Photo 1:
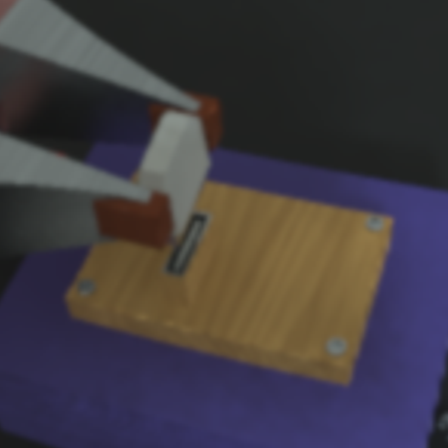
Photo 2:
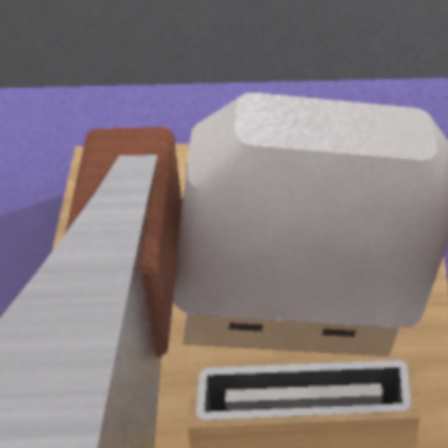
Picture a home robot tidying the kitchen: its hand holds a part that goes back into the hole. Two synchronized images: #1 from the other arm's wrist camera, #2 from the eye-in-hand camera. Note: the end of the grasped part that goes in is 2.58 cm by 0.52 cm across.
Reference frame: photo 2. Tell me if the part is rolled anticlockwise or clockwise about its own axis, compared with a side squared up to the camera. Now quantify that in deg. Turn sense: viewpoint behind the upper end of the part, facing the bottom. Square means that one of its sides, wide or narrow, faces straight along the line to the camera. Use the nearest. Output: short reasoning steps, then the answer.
Across its bottom, its midline runs from [183, 327] to [387, 339]
Square to the camera, that would run from [187, 310] to [387, 357]
So it's rolled about 11° anticlockwise
Final answer: 11 degrees anticlockwise
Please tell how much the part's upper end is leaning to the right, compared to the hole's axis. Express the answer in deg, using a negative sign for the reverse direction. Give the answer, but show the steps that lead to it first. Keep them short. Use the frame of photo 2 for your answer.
Bottom at [287, 333]
30 mm back along its center line: [326, 171]
If it were straight, that would be at [280, 170]
The difference has a component of 45.2 px to the right
At about 9.15 px/mm, that's 45.2 / 9.15 = 4.9 mm
Its upper end leans asin(4.9 / 30) = 9° that way, so its bottom points to the left
Final answer: +9
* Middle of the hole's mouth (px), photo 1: [187, 242]
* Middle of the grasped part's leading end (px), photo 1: [185, 212]
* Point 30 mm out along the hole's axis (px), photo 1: [178, 178]
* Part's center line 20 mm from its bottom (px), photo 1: [174, 176]
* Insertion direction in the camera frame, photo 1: [0.00, 0.77, 0.64]
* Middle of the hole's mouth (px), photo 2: [304, 389]
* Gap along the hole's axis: 12.8 mm
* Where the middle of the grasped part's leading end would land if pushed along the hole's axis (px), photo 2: [289, 391]
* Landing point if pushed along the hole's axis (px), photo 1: [188, 238]
